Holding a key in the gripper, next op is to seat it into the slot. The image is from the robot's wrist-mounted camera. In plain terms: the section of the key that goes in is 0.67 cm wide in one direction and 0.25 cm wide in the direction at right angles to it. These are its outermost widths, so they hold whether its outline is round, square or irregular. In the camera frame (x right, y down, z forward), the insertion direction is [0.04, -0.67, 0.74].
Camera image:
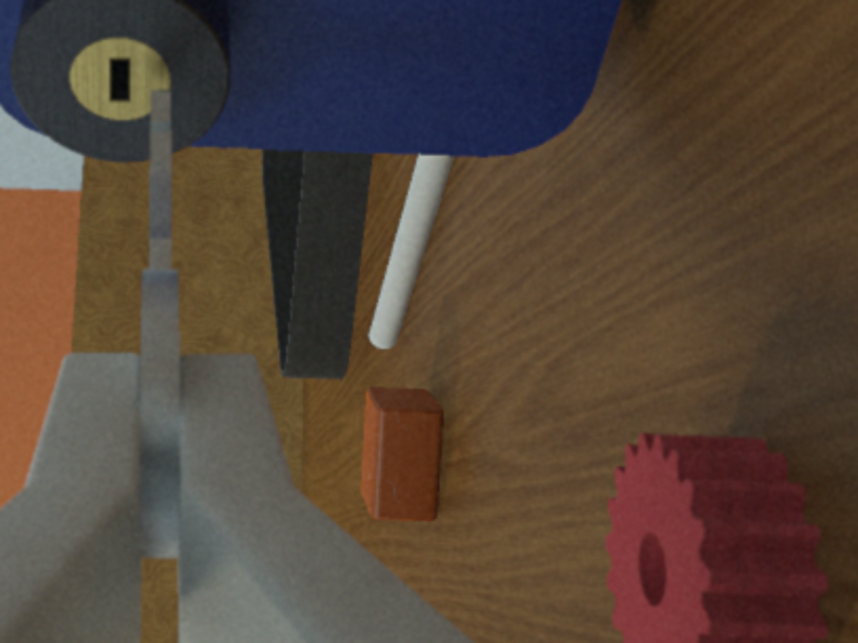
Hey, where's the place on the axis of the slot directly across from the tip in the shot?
(118, 94)
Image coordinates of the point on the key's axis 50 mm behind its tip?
(159, 442)
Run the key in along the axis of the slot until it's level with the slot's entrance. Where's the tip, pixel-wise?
(161, 80)
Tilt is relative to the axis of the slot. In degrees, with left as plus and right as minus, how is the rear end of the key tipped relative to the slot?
-3°
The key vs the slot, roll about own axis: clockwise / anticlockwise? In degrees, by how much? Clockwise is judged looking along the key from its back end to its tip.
Anticlockwise, 1 degree
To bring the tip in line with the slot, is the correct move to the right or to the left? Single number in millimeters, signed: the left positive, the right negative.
5.2
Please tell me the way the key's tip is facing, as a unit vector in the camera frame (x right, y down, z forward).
[0.00, -0.74, 0.68]
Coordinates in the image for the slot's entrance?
(120, 80)
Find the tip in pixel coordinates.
(160, 95)
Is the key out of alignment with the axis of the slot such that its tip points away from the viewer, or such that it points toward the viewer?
Toward
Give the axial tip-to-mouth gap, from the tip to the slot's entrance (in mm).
3.1 mm
